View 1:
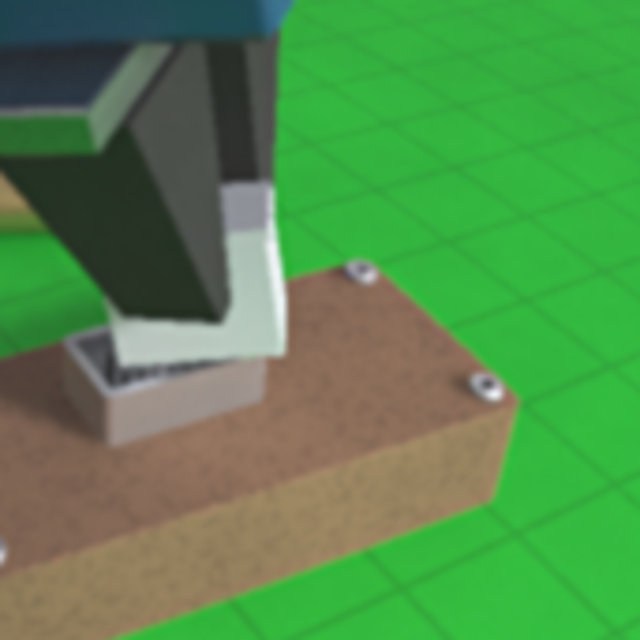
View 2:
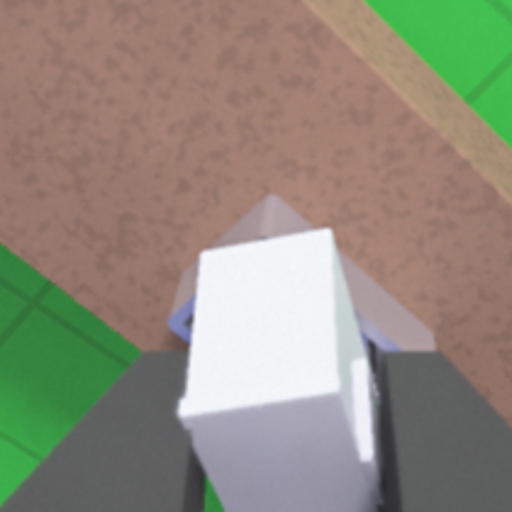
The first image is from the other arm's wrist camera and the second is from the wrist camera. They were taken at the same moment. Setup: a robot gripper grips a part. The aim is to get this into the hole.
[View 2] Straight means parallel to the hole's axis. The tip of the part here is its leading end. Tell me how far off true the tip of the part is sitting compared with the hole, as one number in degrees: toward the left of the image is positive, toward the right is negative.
4.0°
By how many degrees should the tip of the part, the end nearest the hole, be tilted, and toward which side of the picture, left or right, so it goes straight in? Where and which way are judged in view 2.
4.0° to the right
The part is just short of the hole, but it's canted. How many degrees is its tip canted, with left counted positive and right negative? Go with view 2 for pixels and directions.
+4.0°
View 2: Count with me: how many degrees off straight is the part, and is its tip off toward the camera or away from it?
10.5 degrees, toward the camera.
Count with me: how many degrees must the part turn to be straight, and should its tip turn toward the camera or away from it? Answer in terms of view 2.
10.5 degrees, away from the camera.
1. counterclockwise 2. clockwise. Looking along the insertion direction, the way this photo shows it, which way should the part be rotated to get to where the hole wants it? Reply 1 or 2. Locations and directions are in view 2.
1
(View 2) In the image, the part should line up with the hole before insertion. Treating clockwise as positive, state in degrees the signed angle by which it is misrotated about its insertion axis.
+32.8°
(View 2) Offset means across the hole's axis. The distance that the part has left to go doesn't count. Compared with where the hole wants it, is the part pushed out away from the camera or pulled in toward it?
Pulled in
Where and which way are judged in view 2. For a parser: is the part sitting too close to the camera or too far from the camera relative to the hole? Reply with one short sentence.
It is too close to the camera.
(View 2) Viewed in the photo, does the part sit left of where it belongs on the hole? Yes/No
Yes
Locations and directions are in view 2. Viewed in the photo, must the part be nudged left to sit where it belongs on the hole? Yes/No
No
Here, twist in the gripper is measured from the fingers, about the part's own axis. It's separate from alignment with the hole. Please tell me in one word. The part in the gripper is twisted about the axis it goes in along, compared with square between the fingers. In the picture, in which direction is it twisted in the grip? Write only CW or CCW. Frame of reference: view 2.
CCW
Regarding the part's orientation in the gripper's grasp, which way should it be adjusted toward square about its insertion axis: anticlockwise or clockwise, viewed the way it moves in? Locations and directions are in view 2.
Clockwise
